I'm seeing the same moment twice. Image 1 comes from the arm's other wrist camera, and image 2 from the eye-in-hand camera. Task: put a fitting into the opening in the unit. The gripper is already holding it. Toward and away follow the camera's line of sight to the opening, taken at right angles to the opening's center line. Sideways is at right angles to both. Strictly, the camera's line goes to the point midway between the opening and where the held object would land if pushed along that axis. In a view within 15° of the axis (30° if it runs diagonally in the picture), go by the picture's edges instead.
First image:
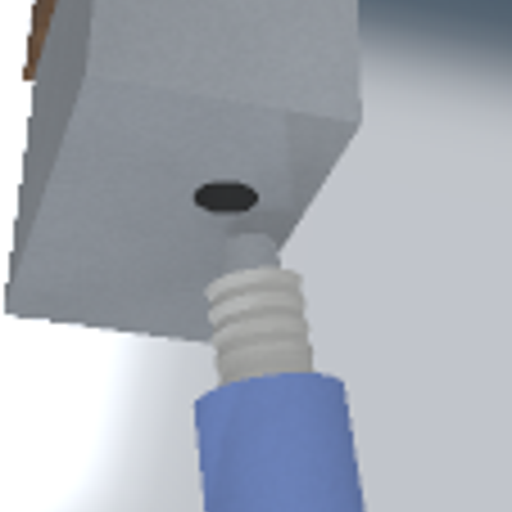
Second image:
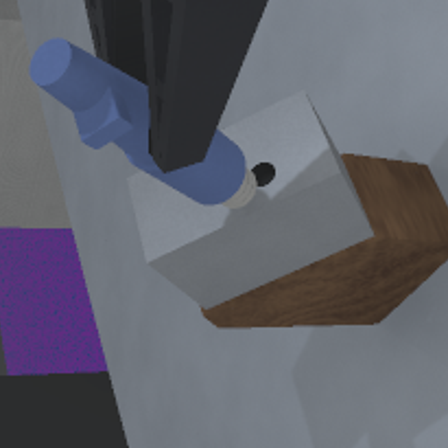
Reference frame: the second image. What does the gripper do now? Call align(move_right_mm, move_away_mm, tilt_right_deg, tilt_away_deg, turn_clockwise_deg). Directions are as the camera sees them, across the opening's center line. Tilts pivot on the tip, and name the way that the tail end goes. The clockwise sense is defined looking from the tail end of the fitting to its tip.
align(6.0, 2.4, 7, 8, 0)

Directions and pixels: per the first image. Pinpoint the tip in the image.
[248, 241]

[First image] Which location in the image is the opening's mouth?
[225, 197]

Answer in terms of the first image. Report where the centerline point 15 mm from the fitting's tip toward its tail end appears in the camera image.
[267, 381]

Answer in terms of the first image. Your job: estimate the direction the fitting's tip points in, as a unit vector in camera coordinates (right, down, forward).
[-0.14, -0.85, 0.51]

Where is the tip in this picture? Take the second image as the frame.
[244, 193]

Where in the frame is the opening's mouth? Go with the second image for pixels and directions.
[262, 174]

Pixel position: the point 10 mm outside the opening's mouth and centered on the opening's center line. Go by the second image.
[246, 153]

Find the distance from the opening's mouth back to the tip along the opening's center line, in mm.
2

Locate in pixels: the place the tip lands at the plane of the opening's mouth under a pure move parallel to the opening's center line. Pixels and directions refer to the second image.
[247, 196]

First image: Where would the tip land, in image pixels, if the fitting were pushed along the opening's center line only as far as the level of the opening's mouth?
[248, 227]
